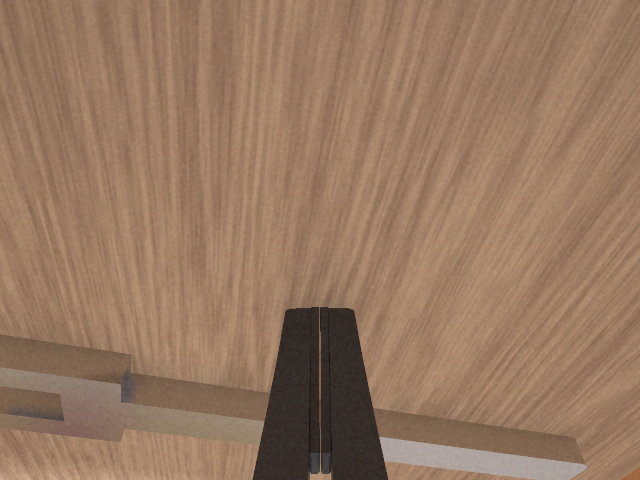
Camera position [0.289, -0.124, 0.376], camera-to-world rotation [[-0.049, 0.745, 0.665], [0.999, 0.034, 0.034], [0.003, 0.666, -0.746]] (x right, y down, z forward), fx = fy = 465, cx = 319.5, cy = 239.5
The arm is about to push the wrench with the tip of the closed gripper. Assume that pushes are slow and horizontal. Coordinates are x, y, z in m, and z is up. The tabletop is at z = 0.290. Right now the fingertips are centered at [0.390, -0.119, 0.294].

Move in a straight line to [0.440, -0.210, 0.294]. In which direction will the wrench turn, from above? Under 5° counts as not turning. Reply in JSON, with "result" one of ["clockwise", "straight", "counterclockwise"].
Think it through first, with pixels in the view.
The push goes from [319, 317] to [43, 402].
In the view, it goes mostly left.
The center of mass is at [289, 422].
The push's line passes above the center of mass.
Pushing left, above the center of mass, turns it counterclockwise.
Answer: {"result": "counterclockwise"}

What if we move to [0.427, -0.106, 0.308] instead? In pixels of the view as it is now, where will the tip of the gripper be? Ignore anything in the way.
[354, 429]
